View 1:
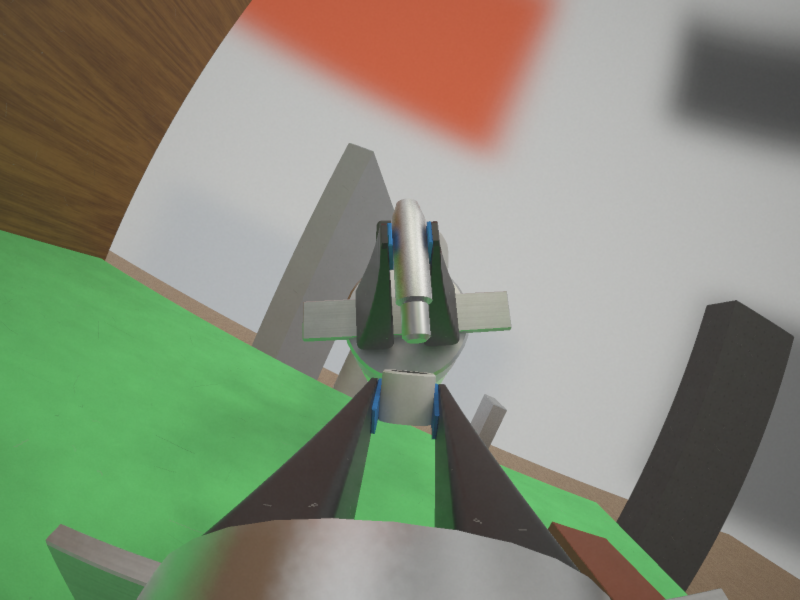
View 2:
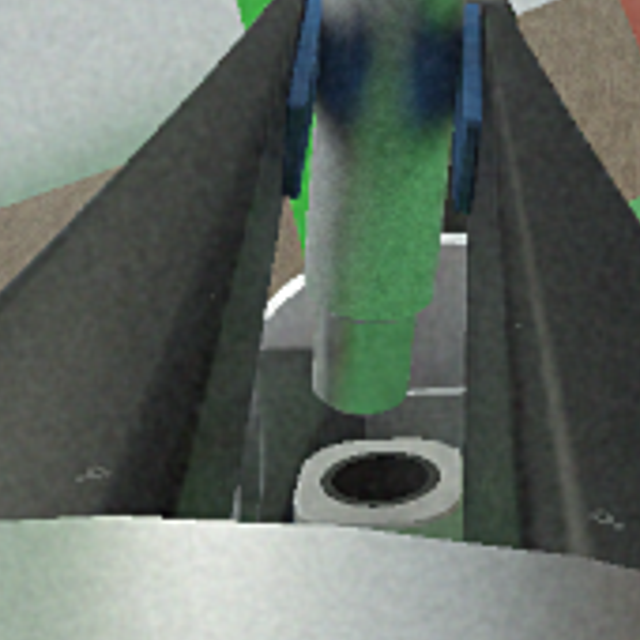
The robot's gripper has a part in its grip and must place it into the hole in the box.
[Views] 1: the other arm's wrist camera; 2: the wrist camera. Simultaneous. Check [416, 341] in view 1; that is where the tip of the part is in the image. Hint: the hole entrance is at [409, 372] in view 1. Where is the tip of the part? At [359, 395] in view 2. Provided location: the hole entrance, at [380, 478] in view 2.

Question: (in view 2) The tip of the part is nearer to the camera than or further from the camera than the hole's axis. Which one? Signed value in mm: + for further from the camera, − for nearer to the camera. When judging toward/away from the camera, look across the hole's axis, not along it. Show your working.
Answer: View 2: tip at [359, 395], hole at [380, 478]
View 1: tip at [416, 341], hole at [409, 372]
Let g be the gap along the axis, d the offset away from view 2's camera, and s the offset to the right in view 2
s ≈ -1.5 mm
In view 2 it looks 8.8 mm out along the axis: 0.88 g + 0.48 d = 8.8
In view 1 it looks 10.6 mm out along the axis: 1.0 g - 0.04 d = 10.6
Solving: g = 10.6 mm, d = -1.0 mm
Final answer: -1.0

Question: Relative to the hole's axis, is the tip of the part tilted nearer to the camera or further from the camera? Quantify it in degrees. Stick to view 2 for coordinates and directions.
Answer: 13° further

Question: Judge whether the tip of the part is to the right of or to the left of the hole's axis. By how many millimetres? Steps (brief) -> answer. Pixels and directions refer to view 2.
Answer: Tip at [359, 395], hole at [380, 478]
Gap along the axis ≈ 10.6 mm
Pushed straight in, it lands at [366, 484]
Its miss has a component of 14.5 px to the left
Scale that way ≈ 9.7 px/mm
Offset = 14.5 / 9.7 = 1.5 mm
Final answer: 1.5 mm left

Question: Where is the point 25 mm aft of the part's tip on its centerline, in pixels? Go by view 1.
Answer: [411, 272]

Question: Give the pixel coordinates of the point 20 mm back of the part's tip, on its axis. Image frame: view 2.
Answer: [373, 232]

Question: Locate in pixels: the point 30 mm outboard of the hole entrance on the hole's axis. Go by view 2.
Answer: [360, 213]

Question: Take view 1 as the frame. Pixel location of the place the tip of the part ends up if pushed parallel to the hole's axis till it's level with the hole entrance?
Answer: [413, 372]
